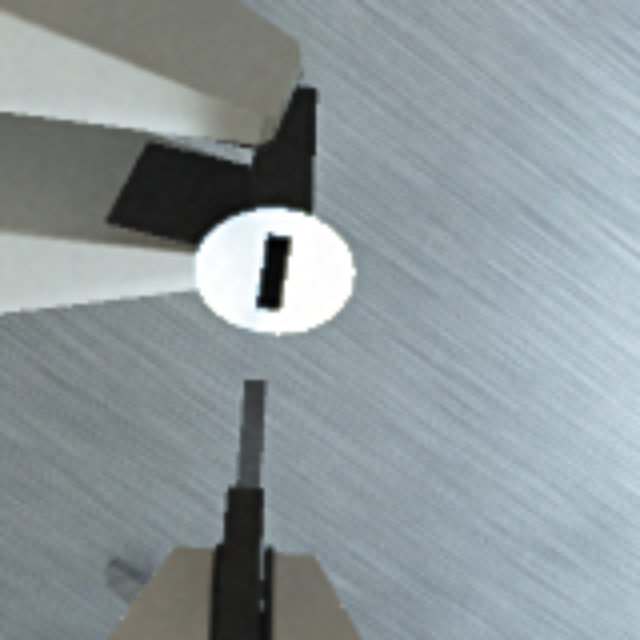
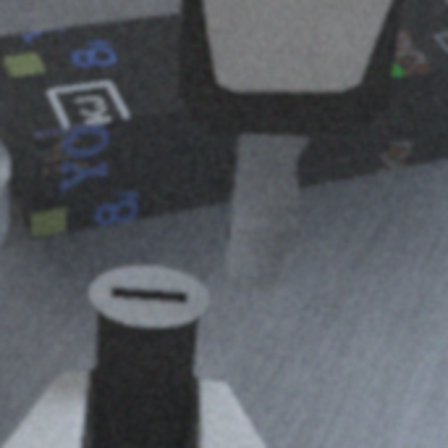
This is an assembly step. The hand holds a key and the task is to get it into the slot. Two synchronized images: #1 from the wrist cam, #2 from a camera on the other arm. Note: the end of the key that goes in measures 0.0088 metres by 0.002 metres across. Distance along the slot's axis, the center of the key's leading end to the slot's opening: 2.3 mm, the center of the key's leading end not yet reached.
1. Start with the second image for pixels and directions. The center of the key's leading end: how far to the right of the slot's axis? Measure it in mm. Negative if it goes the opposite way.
13.3
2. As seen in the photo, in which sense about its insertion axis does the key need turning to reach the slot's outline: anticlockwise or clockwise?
clockwise
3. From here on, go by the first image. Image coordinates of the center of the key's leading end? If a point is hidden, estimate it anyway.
[255, 392]
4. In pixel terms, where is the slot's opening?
[274, 272]
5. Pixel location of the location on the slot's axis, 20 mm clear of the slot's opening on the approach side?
[265, 420]
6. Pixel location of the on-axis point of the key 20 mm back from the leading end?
[245, 544]
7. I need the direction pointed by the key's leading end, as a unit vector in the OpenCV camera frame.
[-0.02, -0.56, 0.83]
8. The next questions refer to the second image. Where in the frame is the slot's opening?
[149, 295]
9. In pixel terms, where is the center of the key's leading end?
[259, 287]
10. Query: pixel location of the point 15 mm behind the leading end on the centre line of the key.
[272, 175]
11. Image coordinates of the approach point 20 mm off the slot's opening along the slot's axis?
[160, 144]
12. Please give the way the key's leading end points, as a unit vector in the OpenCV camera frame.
[-0.10, 0.92, 0.37]
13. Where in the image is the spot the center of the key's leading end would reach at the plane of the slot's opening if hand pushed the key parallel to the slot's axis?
[257, 303]
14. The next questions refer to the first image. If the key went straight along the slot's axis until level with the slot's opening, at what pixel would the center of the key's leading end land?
[256, 376]
